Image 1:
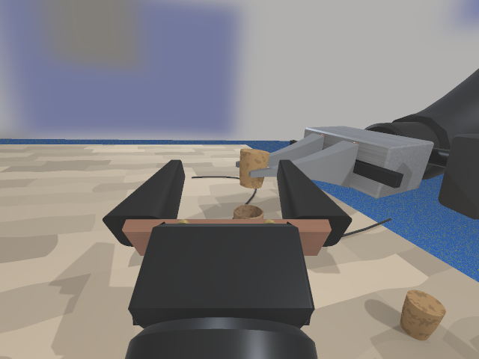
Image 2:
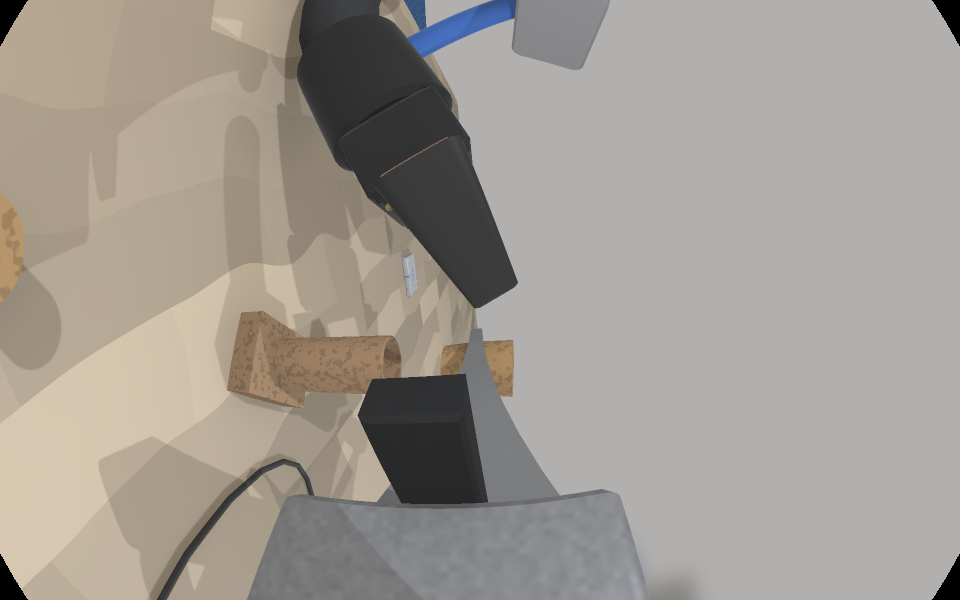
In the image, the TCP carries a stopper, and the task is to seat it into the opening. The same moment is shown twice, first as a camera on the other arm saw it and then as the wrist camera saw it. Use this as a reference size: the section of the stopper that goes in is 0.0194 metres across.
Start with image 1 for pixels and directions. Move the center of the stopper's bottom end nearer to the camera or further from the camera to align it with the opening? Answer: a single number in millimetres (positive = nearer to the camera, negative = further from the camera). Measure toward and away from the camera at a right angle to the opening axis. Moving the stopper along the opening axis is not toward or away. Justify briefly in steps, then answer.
Image 1: leading end at (250, 185), opening at (248, 210)
Image 2: leading end at (445, 366), opening at (392, 364)
Let g be the gap along the axis, d the offset away from image 1's camera, and s the offset to the right in image 1
s ≈ -0.2 mm
In image 1 it looks 18.7 mm out along the axis: 0.89 g + 0.46 d = 18.7
In image 2 it looks 1.2 mm across the axis (down is positive): 0.99 d + 0.12 s = 1.2
Solving: g = 20.4 mm, d = 1.2 mm
So: +1.2
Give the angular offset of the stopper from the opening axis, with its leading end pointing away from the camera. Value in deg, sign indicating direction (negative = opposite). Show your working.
If it were straight, the stopper would be seen about 69° from end-on
It's seen about 73° from end-on
Its tail end leans 73 - 69 = 4° further from the camera, so its leading end points nearer to the camera
So: -4
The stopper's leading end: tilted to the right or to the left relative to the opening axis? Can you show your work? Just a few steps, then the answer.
Leading end at (250, 185)
20 mm back along its center line: (254, 157)
If it were straight, that would be at (252, 158)
The difference has a component of 1.3 px to the right
At about 1.44 px/mm, that's 1.3 / 1.44 = 0.9 mm
Its tail end leans asin(0.9 / 20) = 3° that way, so its leading end points to the left
So: Left
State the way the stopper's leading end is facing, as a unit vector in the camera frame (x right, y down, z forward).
[-0.11, 0.95, 0.28]
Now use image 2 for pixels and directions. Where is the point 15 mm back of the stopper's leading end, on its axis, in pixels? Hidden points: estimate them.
(486, 368)
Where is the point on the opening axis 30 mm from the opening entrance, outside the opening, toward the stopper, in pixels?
(471, 362)
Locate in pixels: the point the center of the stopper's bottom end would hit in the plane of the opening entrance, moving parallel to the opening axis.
(393, 368)
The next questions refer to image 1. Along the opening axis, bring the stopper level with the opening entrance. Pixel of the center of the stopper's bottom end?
(248, 210)
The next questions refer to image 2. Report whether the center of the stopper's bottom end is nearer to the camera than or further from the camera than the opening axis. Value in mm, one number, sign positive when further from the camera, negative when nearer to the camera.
+0.4
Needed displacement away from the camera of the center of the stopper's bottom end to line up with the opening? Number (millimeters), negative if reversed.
-0.4
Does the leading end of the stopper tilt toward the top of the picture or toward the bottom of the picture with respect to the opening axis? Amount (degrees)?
4° up
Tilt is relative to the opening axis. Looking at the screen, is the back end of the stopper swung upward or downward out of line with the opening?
downward
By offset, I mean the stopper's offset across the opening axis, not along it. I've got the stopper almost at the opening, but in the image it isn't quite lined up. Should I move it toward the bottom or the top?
top
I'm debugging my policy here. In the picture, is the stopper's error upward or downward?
Downward
